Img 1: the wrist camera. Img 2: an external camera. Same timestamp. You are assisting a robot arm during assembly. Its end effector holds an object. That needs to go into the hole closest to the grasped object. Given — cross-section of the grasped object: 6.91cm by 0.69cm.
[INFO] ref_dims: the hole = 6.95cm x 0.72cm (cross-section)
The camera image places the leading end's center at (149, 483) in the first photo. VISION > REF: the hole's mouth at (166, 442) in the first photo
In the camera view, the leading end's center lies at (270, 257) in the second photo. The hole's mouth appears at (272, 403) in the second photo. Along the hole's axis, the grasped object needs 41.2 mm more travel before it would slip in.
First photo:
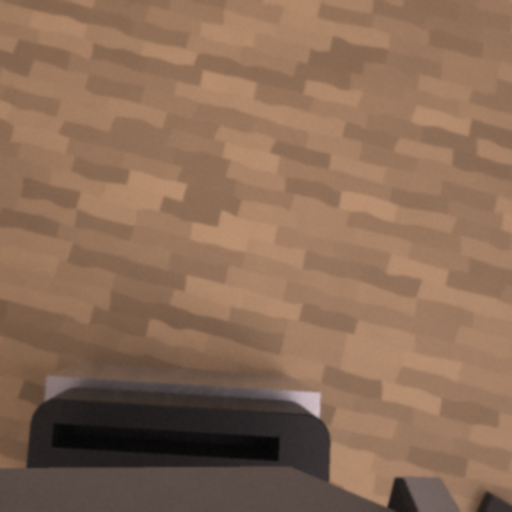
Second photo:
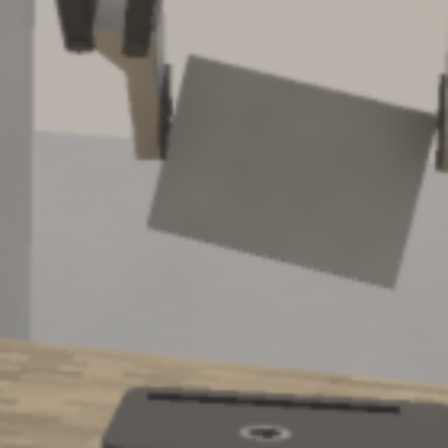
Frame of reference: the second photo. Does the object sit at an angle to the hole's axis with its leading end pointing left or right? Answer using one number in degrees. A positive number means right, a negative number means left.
-12
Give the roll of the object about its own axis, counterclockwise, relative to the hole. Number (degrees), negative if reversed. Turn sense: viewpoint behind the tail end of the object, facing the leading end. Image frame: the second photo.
1
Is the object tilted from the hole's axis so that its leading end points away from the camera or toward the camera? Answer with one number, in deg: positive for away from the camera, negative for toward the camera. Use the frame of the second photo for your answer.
-5
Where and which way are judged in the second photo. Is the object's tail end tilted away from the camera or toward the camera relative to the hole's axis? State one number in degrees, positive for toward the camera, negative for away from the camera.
-5
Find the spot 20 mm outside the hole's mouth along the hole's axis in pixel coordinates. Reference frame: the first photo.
(163, 458)
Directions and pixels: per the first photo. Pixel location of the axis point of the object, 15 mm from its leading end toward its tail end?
(159, 497)
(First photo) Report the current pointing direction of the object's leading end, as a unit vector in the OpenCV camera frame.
[-0.22, 0.21, 0.95]
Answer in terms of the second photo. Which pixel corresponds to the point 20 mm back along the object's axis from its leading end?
(288, 186)
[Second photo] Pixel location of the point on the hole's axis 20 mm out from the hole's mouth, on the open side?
(275, 332)
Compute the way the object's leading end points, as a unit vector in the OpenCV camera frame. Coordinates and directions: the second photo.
[-0.23, 0.96, 0.15]
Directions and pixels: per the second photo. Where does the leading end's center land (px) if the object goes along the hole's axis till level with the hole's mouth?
(264, 403)
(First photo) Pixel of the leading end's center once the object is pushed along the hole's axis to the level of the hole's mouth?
(158, 443)
